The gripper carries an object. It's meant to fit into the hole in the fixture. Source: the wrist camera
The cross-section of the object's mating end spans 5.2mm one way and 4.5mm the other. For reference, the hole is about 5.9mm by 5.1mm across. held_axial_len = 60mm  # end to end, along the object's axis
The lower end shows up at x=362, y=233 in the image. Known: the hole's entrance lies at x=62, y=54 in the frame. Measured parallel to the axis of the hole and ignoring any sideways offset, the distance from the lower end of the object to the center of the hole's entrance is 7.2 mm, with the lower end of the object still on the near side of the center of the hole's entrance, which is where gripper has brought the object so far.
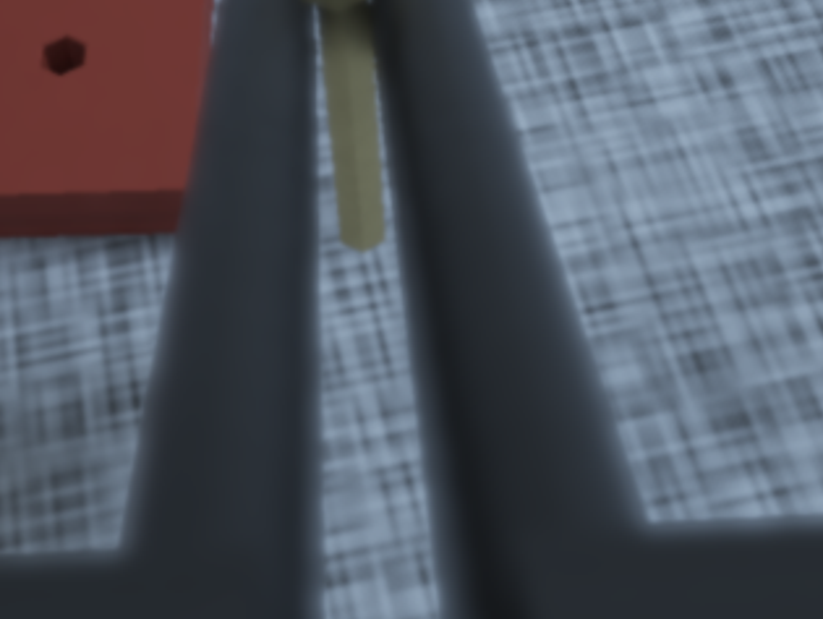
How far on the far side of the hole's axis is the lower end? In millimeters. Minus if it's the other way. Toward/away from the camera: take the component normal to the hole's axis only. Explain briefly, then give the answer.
Lower end at x=362, y=233, hole at x=62, y=54
Gap along the axis ≈ 7.2 mm
Pushed straight in, it lands at x=364, y=269
Its miss has a component of 268.6 px towards the camera
Scale that way ≈ 7.4 px/mm
Offset = 268.6 / 7.4 = 36.3 mm
Answer: -36.3
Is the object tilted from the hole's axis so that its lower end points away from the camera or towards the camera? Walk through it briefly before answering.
If it were straight, the object would be seen about 32° from end-on
It's seen about 35° from end-on
Its tail end leans 35 - 32 = 3° away from the camera, so its lower end points towards the camera
Answer: towards
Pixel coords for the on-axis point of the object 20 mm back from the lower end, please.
x=352, y=107
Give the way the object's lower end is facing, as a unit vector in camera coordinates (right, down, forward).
[0.06, 0.69, 0.72]
